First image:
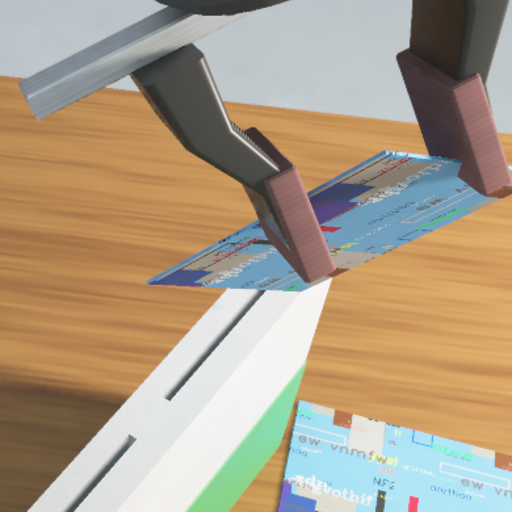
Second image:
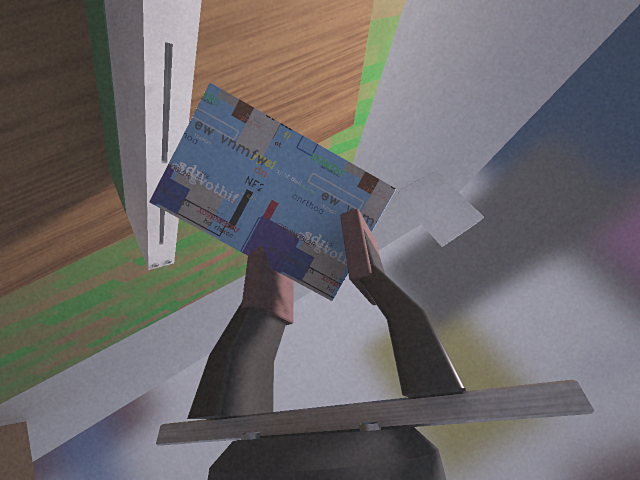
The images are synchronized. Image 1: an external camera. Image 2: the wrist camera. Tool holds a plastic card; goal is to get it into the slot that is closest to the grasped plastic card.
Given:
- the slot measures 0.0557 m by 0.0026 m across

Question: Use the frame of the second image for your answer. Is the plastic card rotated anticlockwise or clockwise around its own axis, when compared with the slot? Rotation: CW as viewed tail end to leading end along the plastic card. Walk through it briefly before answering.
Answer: Across its leading end, its midline runs from (150, 199) to (208, 85)
Matched to the slot, that would run from (177, 190) to (181, 77)
So it's rolled about 38° clockwise
Answer: Clockwise

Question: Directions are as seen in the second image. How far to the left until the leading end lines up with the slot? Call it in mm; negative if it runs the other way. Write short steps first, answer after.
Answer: Leading end at (179, 143), slot at (166, 113)
Gap along the axis ≈ 20.3 mm
Pushed straight in, it lands at (162, 112)
Its miss has a component of 3.4 px to the left
Scale that way ≈ 2.46 px/mm
Offset = 3.4 / 2.46 = 1.4 mm
Answer: -1.4

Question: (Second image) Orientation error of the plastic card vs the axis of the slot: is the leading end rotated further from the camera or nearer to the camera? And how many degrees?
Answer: Nearer, 13 deg

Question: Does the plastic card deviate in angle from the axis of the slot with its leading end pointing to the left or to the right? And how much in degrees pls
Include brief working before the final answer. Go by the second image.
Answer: Leading end at (179, 143)
50 mm back along its center line: (288, 203)
If it were straight, that would be at (232, 239)
The difference has a component of 69.4 px to the right
At about 2.69 px/mm, that's 69.4 / 2.69 = 25.8 mm
Its tail end leans asin(25.8 / 50) = 31° that way, so its leading end points to the left
Answer: Left, 31 deg

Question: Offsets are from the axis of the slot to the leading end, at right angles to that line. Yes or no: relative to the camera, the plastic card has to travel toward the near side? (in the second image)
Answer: No
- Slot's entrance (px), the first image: (219, 337)
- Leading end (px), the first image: (226, 287)
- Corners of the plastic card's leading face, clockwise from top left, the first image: (150, 281), (296, 289), (297, 292), (150, 284)
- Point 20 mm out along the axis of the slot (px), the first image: (231, 290)
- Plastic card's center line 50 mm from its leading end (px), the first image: (357, 221)
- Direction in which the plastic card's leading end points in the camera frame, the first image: [-0.50, 0.35, 0.80]
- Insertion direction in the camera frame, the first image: [-0.03, 0.69, 0.73]
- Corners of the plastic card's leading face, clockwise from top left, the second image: (208, 85), (208, 86), (151, 199), (150, 199)
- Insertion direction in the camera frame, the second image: [-0.55, -0.76, 0.34]
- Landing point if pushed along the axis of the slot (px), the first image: (215, 334)

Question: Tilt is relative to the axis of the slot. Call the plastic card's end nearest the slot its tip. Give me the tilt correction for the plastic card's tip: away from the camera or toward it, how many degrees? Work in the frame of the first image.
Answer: Toward the camera, 10°

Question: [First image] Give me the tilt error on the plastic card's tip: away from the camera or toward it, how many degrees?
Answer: Away from the camera, 10°
